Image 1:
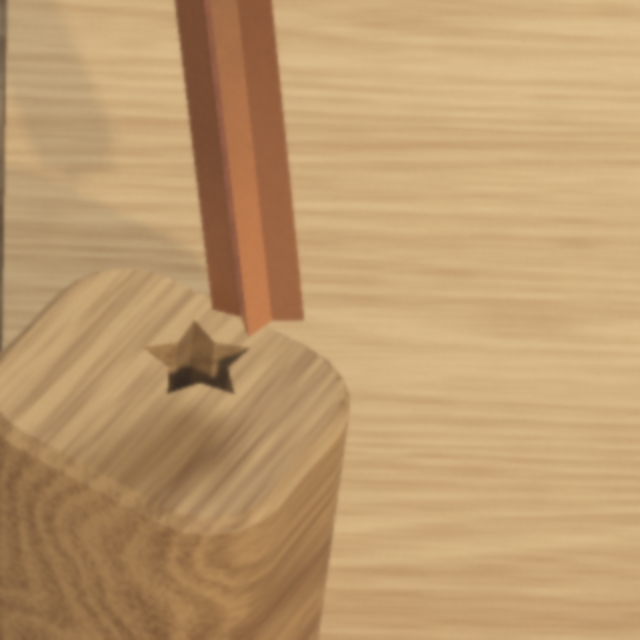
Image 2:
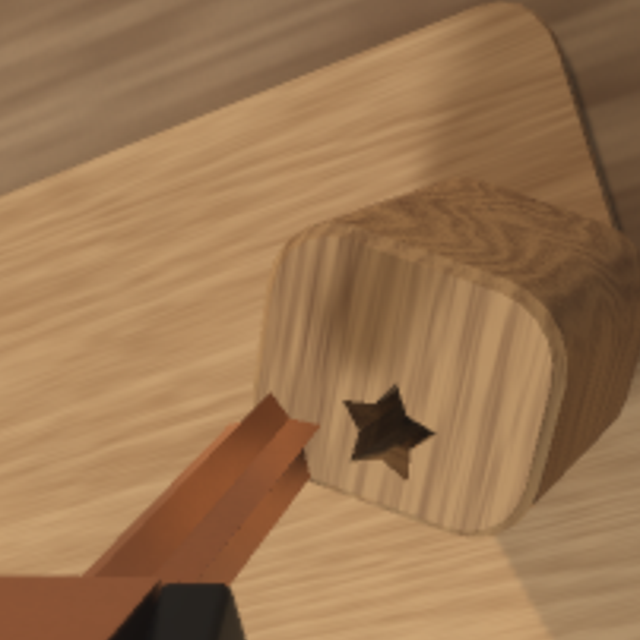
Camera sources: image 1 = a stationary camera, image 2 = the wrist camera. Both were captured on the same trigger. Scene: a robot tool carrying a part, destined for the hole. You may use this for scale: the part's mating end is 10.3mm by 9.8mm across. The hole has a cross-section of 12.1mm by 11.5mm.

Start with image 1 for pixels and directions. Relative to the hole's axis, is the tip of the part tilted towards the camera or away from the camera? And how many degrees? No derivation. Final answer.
towards, 5°
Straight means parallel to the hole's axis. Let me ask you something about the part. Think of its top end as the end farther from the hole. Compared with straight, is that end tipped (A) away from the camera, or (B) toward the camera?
A
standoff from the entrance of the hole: 13.3 mm
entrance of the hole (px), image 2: [386, 432]
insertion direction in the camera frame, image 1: [-0.04, 0.79, 0.62]
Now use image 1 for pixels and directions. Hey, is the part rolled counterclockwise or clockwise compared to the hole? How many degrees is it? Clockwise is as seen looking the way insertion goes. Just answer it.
counterclockwise, 16°
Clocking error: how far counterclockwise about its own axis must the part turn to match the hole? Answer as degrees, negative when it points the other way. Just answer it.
-16
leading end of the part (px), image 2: [277, 438]
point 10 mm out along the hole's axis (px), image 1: [204, 296]
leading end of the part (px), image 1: [262, 306]
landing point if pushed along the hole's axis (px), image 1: [252, 392]
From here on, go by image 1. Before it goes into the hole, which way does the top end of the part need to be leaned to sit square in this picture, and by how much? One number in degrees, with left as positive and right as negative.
-10°
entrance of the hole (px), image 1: [197, 360]
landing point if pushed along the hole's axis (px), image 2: [329, 407]
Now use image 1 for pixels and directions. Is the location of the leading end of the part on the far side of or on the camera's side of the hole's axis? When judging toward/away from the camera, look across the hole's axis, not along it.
camera's side
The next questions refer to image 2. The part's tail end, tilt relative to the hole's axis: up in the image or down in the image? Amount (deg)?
down, 2°
